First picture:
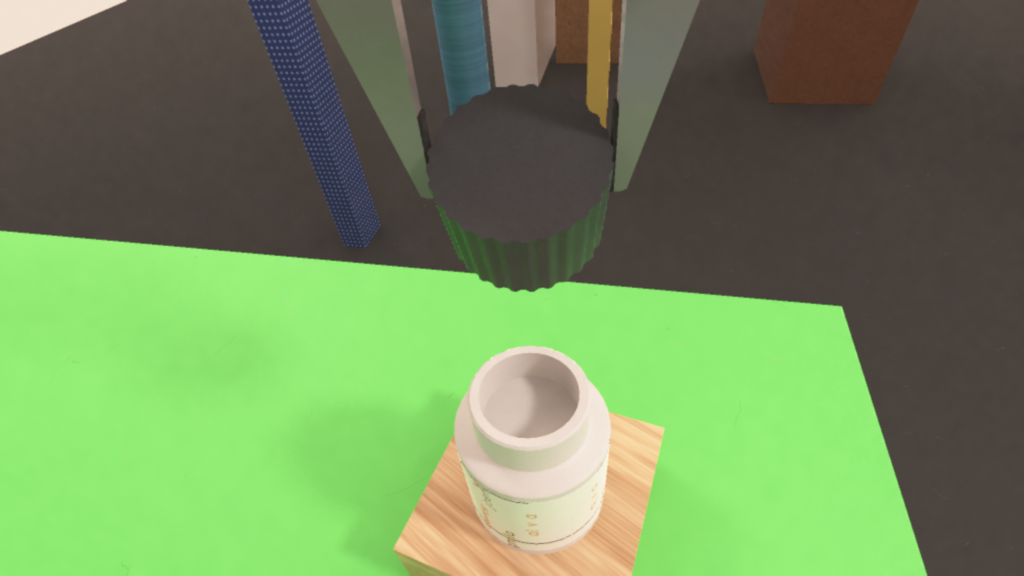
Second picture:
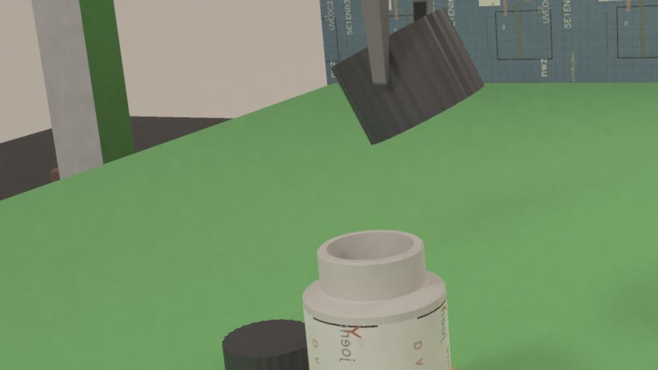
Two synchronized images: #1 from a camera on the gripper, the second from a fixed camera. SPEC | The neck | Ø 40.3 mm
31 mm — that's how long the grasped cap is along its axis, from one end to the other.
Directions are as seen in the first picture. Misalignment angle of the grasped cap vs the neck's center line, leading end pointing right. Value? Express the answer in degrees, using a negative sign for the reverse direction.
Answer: 2

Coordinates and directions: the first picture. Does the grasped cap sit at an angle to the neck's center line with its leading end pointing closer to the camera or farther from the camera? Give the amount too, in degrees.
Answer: 24° farther

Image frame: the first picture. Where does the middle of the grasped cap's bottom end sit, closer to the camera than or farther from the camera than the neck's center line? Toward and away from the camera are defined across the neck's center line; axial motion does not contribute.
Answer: Farther

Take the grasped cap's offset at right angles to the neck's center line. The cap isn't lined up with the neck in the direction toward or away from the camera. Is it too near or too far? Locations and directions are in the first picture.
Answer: Too far

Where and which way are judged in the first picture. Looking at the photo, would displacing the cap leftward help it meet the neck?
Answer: Yes
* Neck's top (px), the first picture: [528, 392]
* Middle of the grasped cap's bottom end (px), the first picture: [525, 220]
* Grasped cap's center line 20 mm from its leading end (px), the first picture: [521, 183]
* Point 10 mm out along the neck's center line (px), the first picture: [526, 374]
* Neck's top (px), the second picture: [370, 245]
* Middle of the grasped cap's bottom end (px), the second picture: [427, 115]
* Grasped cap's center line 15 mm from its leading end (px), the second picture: [407, 77]
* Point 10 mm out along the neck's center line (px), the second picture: [367, 220]
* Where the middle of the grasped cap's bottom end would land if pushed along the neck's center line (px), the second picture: [436, 248]
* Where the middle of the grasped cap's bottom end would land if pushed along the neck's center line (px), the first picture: [533, 332]

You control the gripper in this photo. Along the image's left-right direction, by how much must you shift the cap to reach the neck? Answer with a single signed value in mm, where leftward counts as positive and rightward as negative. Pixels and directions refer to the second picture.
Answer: +24.2 mm
